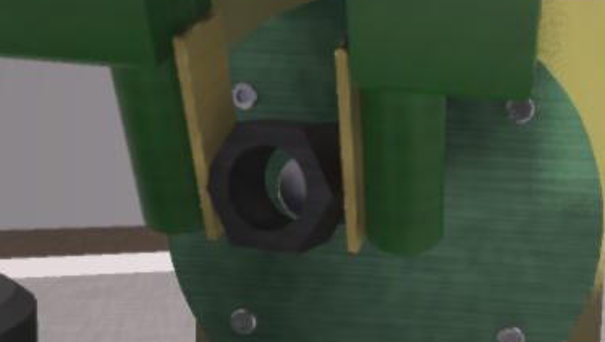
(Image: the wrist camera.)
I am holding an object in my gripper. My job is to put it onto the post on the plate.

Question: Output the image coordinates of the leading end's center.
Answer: [300, 180]
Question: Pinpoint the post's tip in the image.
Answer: [310, 188]
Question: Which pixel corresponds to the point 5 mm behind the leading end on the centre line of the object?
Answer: [281, 184]
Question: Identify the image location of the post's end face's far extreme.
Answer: [279, 199]
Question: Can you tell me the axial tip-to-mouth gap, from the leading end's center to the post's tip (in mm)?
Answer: 4 mm
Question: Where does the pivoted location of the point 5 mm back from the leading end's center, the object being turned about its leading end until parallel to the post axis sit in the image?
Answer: [287, 184]
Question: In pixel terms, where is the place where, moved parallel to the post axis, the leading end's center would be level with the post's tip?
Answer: [310, 177]
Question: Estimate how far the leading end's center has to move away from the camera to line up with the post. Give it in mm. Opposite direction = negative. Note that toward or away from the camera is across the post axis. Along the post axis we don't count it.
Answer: 1
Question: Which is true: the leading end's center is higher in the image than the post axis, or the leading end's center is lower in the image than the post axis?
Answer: Higher
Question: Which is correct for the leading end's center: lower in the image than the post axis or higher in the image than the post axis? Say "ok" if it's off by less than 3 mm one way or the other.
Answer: ok
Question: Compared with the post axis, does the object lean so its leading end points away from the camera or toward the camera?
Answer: Toward
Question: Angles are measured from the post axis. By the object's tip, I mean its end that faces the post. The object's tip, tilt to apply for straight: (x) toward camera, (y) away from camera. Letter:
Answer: y
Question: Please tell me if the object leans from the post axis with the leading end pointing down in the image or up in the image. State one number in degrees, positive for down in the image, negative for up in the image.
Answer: 3
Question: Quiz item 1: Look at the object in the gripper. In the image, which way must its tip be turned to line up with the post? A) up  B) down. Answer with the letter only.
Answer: A
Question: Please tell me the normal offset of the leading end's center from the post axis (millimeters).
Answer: 2 mm
